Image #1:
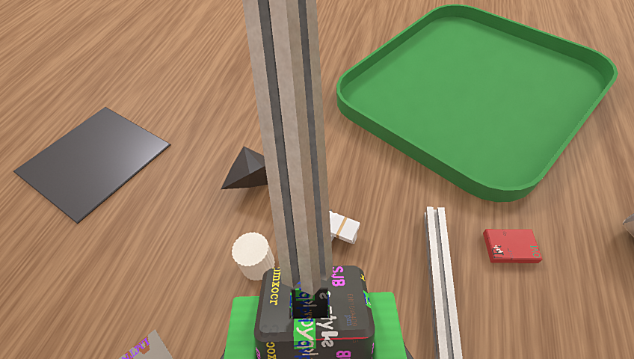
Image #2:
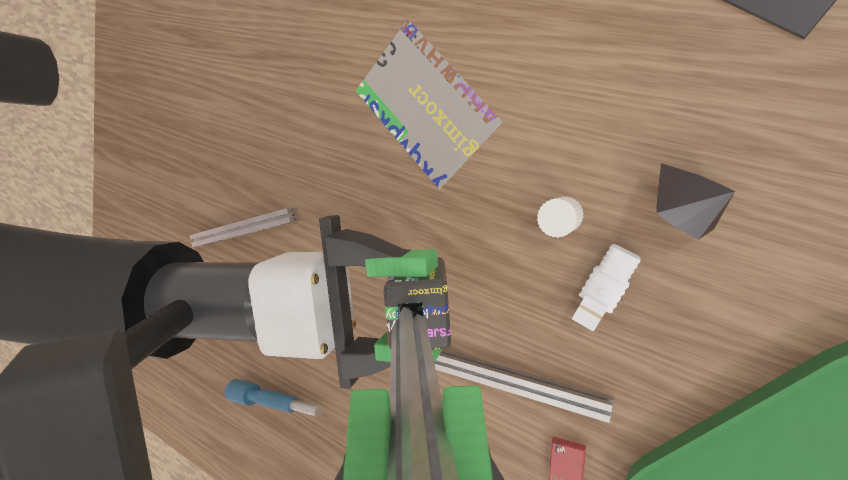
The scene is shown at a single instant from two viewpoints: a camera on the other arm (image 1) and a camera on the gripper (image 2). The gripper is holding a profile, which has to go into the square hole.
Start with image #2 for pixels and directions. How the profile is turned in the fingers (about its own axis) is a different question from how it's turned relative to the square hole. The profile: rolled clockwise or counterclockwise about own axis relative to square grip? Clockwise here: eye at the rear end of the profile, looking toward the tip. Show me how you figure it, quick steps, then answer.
Across its tip, its midline runs from [397, 317] to [419, 328]
Square in the fingers, that would run from [396, 323] to [420, 322]
So it's rolled about 30° clockwise
Answer: Clockwise
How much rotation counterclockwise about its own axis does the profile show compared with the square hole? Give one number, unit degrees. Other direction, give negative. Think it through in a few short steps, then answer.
Across its tip, its midline runs from [397, 317] to [419, 328]
Matched to the square hole, that would run from [396, 323] to [420, 321]
So it's rolled about 33° clockwise
Answer: -33
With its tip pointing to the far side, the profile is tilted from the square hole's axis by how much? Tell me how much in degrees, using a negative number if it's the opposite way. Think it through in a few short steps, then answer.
Tip at [408, 322]
50 mm back along its center line: [412, 372]
If it were straight, that would be at [399, 381]
The difference has a component of 11.1 px to the near side
At about 3.03 px/mm, that's 11.1 / 3.03 = 3.7 mm
Its rear end leans asin(3.7 / 50) = 4° that way, so its tip points to the far side
Answer: 4
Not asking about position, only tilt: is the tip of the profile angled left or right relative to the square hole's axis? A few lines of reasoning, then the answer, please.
Tip at [408, 322]
50 mm back along its center line: [412, 372]
If it were straight, that would be at [399, 381]
The difference has a component of 11.4 px right
At about 3.29 px/mm, that's 11.4 / 3.29 = 3.5 mm
Its rear end leans asin(3.5 / 50) = 4° that way, so its tip points left
Answer: Left
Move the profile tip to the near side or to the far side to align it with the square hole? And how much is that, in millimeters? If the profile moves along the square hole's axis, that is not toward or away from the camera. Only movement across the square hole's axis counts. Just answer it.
0.1 mm to the far side
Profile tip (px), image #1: [307, 278]
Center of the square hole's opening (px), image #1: [309, 302]
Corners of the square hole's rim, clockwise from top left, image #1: [291, 289], [327, 288], [329, 317], [290, 318]
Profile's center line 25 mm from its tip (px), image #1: [299, 193]
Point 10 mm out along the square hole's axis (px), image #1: [308, 276]
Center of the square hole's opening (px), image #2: [411, 315]
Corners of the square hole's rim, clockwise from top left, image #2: [397, 304], [422, 302], [424, 325], [399, 327]
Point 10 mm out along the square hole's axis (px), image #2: [409, 323]
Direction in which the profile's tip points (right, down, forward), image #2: [-0.07, -0.14, 0.99]
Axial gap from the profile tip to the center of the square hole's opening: 9.8 mm
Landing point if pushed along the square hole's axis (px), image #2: [409, 314]
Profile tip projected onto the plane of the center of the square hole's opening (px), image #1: [308, 304]
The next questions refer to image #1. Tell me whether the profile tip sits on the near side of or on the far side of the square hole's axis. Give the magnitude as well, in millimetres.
0.5 mm to the near side
